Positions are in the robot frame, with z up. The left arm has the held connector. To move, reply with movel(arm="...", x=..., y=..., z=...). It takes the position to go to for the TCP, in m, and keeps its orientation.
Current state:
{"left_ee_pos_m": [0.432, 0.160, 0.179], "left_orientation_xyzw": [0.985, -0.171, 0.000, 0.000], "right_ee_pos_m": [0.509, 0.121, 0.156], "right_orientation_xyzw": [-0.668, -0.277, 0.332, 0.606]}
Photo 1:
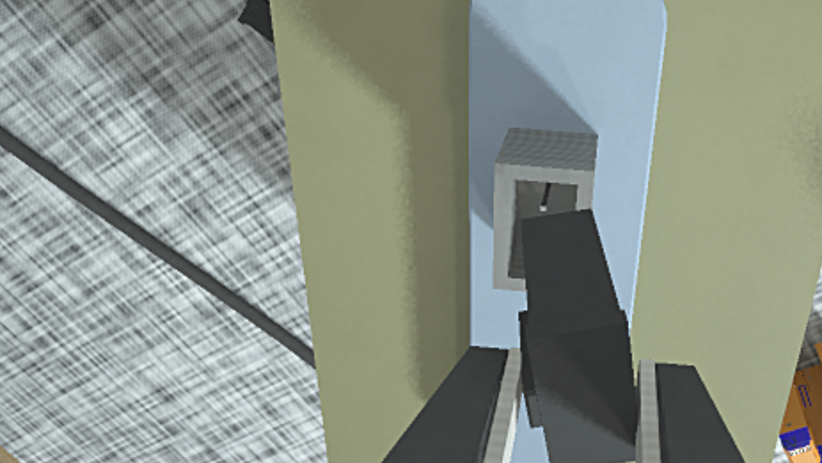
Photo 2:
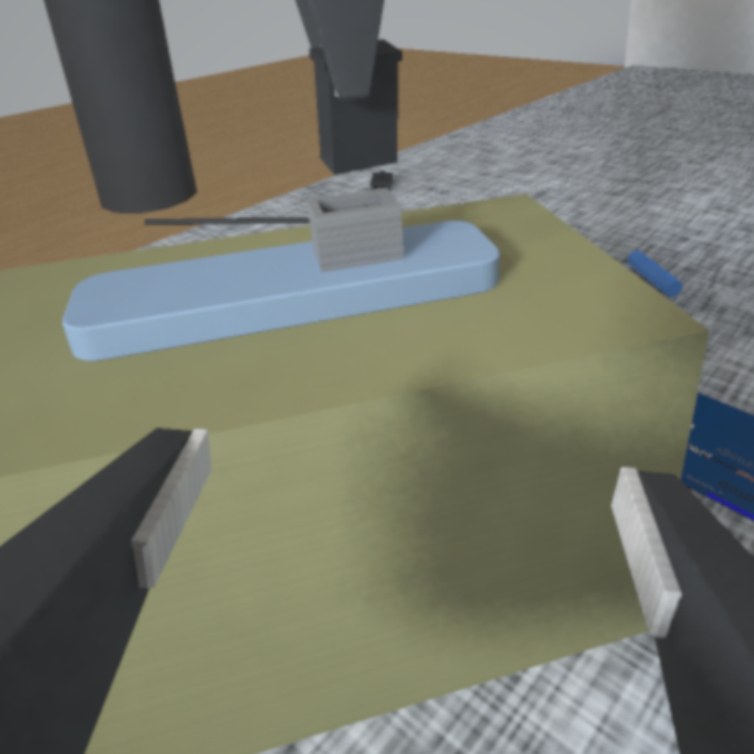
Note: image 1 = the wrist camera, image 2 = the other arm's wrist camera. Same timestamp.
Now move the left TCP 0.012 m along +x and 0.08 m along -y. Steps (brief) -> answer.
Now at [0.432, 0.160, 0.179]
Move by [0.012, -0.080, 0.000]
x: 0.432 + 0.012 = 0.444
y: 0.160 - 0.080 = 0.080
z: 0.179 + 0.000 = 0.179
Final answer: movel(arm="left", x=0.444, y=0.080, z=0.179)

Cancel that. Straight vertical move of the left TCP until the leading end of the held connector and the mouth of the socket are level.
movel(arm="left", x=0.432, y=0.160, z=0.168)
